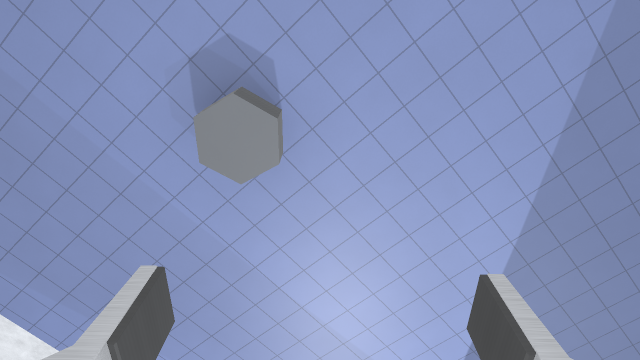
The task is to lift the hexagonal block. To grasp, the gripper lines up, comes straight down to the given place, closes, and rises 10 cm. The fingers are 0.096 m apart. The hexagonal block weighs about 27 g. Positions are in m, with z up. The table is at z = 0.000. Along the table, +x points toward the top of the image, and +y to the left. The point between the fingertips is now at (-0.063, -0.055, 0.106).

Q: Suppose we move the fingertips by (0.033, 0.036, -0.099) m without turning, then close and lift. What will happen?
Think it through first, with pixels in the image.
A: Open fingertips: (165, 114) and (345, 118)
Their height above the table: 0.007 m
Way in: clear.
The fingers overlap it by 0.012 m from their tips.
Width at the pads: 0.042 m
Once gripped, the pads press on it head-on.
Weight: about 27 g
Center of mass: (241, 135), 0.010 m horizontally from the middle of where it's gripped
The pads can hold that.
Answer: It's held firmly, and lifts cleanly.
